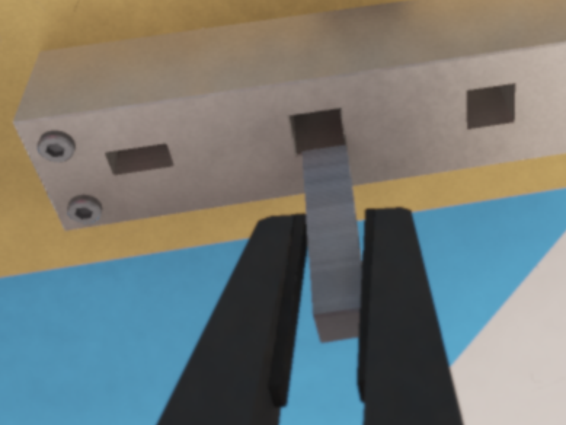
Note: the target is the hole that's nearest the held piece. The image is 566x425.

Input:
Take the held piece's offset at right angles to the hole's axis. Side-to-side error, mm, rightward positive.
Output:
1 mm
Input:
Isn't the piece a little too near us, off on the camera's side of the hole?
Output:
No
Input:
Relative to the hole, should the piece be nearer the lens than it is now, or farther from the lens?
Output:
Nearer
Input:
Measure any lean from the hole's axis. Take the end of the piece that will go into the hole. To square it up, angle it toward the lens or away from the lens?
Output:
Away from the lens
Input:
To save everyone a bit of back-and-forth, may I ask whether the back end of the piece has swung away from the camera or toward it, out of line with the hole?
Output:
Away
